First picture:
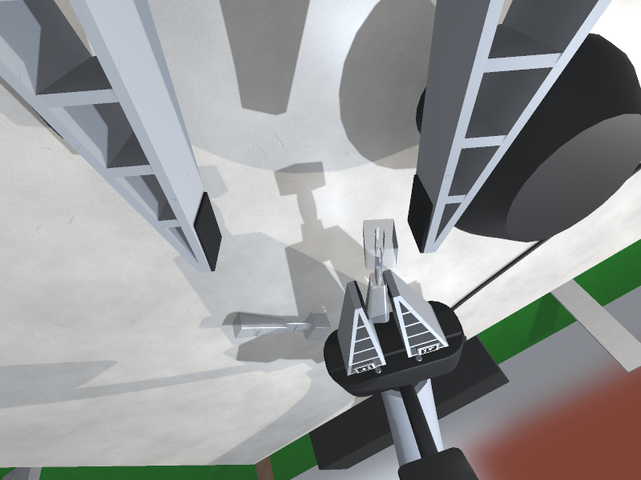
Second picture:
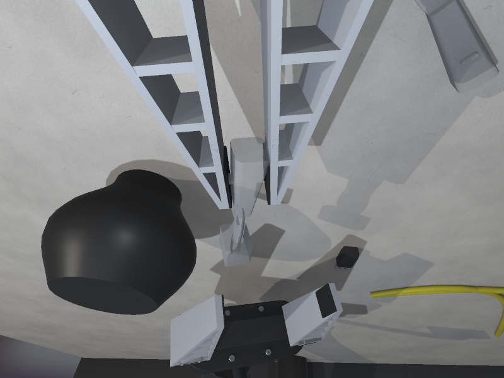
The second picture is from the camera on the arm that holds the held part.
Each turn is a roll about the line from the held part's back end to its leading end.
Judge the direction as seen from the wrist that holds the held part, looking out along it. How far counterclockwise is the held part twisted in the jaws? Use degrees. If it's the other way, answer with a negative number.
+11
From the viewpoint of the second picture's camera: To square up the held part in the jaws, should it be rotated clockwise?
yes
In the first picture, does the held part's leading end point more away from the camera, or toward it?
toward
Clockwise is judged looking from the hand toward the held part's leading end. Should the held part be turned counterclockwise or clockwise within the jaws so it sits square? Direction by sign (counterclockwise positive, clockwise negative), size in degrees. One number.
-11
